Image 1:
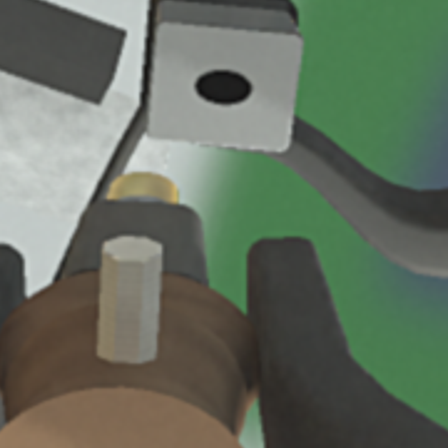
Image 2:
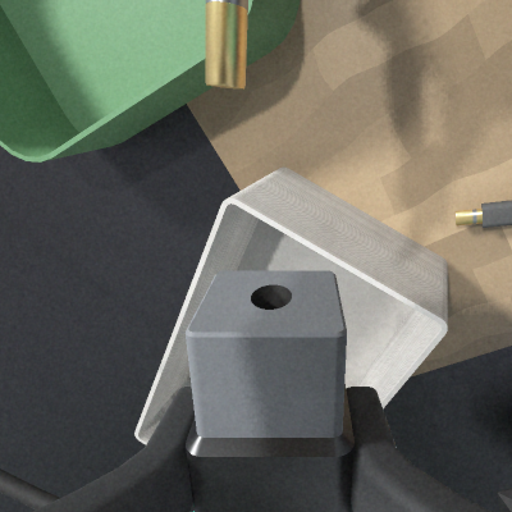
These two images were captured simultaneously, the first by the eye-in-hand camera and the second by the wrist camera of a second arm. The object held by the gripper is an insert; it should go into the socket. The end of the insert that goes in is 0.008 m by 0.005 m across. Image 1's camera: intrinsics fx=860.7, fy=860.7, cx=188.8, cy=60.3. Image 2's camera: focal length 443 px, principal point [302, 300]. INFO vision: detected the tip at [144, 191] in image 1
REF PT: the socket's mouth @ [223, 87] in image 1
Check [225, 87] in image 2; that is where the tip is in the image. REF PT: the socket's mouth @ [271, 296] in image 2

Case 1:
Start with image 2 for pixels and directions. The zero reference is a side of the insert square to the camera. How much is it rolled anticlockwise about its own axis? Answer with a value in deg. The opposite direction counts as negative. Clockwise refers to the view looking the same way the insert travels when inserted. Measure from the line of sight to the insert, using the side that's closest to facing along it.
-7

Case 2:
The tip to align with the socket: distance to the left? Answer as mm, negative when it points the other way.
-4.6

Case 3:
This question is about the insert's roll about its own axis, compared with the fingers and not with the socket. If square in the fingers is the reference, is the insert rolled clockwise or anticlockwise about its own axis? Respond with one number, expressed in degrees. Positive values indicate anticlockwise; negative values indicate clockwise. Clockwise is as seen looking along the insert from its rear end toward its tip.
-4

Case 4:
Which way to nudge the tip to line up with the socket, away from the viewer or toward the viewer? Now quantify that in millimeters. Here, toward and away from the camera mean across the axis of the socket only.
toward, 10.5 mm

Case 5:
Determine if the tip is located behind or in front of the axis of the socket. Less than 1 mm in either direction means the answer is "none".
behind

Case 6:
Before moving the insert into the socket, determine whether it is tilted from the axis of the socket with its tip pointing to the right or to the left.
left

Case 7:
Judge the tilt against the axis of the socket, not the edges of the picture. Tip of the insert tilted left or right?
Left

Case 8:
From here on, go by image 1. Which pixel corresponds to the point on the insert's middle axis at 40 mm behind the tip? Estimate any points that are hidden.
[127, 379]

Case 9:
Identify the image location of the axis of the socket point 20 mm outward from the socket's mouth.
[232, 136]

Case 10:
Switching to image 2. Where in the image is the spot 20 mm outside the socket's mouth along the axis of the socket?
[266, 132]

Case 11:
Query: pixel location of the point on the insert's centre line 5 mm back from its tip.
[226, 42]

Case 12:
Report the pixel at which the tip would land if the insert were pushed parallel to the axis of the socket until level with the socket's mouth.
[236, 271]

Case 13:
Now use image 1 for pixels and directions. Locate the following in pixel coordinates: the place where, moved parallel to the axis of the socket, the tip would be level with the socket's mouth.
[150, 119]
